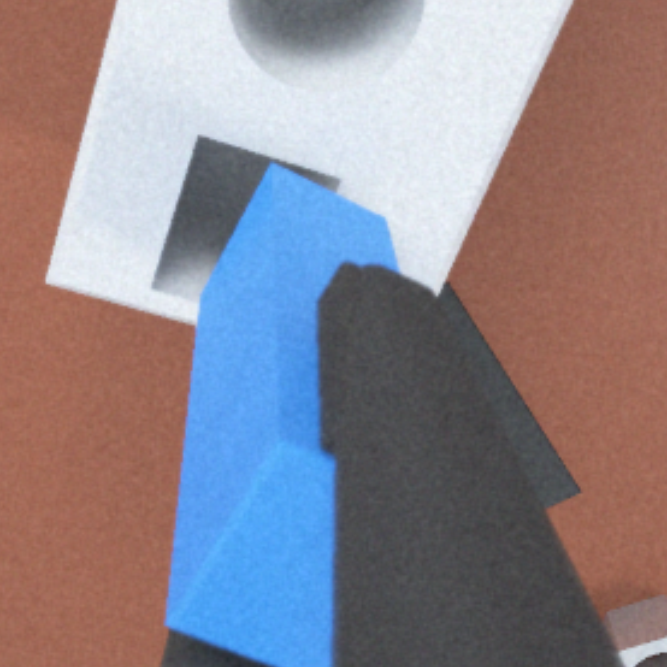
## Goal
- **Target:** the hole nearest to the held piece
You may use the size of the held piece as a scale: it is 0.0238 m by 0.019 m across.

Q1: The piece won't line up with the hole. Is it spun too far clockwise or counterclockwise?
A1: It's spun 9.1° too far clockwise.

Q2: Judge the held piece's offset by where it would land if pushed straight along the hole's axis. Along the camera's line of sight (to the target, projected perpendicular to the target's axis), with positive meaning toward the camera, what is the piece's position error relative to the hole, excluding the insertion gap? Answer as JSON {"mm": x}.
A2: {"mm": -0.8}

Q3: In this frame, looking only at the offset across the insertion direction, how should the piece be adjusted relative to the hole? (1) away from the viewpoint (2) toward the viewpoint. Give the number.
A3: 2

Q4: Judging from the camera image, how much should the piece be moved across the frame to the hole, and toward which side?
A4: 7.4 mm toward the left

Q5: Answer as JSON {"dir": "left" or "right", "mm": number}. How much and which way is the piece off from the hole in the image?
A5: {"dir": "right", "mm": 7.4}

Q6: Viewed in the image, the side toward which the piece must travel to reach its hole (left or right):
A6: Left

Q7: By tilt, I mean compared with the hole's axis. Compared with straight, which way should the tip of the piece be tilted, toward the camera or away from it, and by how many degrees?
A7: Toward the camera, 3.3°

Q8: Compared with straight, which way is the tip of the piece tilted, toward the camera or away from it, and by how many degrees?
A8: Away from the camera, 3.3°
